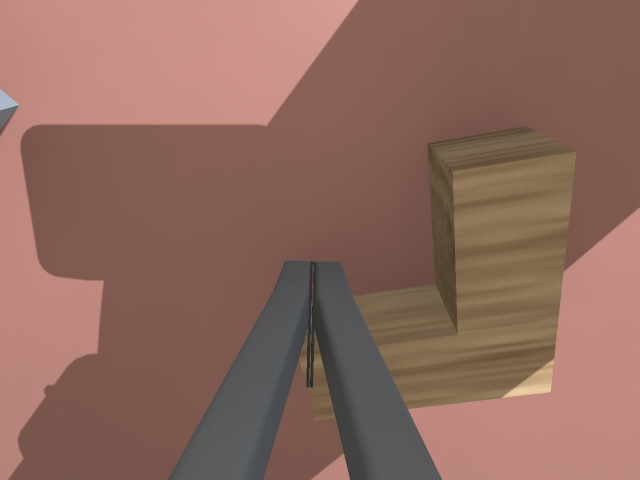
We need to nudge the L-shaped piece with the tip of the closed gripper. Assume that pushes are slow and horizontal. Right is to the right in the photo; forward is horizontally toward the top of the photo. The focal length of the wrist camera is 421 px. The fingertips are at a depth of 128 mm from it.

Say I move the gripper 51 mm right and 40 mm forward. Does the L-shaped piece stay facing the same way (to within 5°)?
No.
